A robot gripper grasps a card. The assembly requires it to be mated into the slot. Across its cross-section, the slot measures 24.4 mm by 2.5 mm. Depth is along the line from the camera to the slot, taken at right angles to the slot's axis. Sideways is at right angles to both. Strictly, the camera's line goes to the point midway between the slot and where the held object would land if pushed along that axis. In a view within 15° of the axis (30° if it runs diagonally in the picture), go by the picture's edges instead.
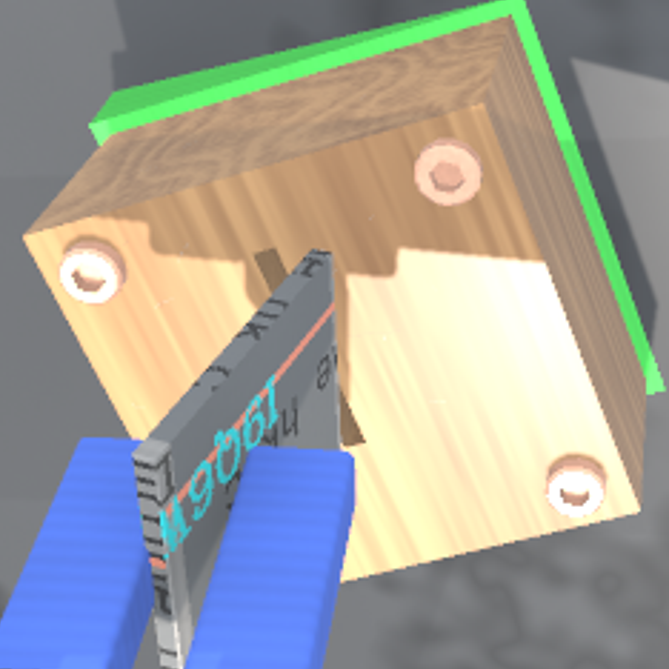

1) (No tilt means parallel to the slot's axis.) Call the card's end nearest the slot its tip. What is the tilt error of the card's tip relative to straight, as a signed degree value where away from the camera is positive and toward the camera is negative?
-9.4°
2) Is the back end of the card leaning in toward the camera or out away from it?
away
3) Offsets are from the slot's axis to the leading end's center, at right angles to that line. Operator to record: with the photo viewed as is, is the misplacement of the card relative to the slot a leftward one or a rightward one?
Rightward
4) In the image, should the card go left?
Yes
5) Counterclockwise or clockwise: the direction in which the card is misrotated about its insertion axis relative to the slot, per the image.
clockwise
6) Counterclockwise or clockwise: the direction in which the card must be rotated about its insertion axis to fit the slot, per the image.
counterclockwise
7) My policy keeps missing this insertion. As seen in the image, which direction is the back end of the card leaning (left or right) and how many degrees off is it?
Left, 11.0 degrees
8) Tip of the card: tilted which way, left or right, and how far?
11.0° to the right
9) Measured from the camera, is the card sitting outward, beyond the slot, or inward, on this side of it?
Inward
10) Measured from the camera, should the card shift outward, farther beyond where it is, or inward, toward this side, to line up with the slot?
Outward
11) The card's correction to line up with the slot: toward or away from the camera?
Away
